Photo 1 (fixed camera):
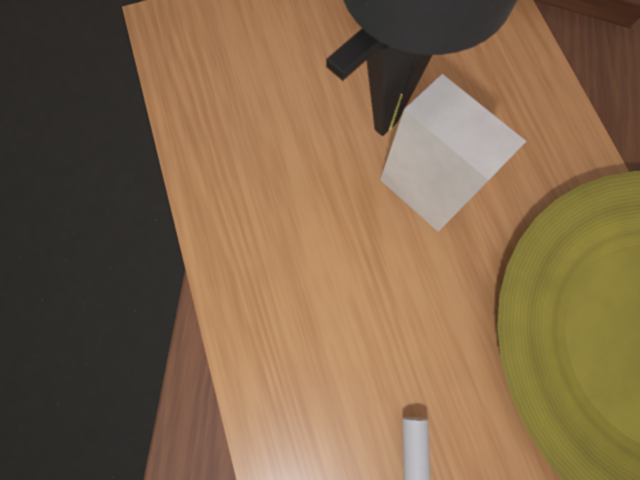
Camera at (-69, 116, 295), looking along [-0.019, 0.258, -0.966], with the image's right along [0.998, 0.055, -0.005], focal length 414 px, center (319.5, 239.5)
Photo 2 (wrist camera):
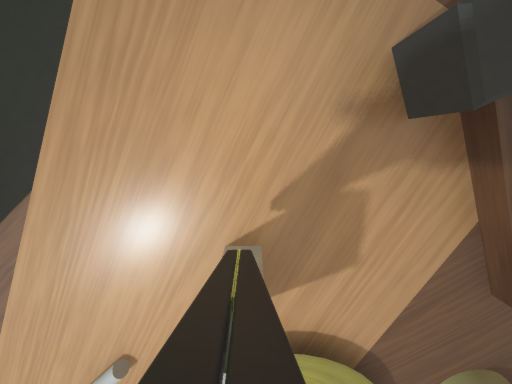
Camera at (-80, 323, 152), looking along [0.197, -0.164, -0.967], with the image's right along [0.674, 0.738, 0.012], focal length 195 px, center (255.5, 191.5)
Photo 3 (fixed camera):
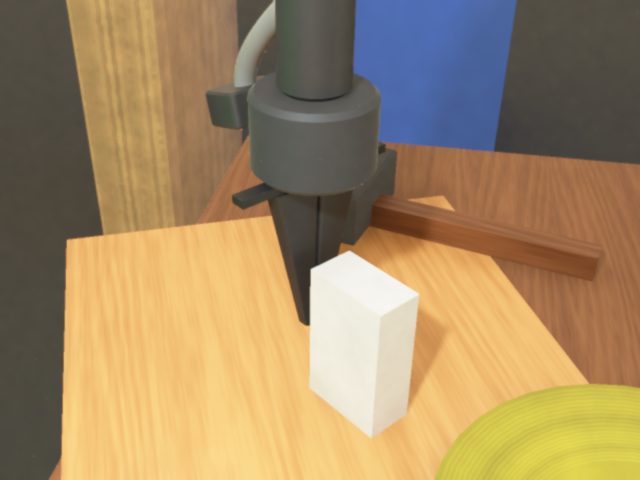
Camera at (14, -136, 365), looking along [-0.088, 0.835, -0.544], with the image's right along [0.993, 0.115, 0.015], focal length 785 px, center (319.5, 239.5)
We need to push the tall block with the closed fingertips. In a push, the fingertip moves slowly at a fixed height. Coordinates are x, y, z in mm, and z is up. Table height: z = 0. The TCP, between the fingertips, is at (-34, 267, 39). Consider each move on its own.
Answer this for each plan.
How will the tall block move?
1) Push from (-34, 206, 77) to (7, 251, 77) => It starts to tip over.
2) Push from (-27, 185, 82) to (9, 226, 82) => It starts to tip over.
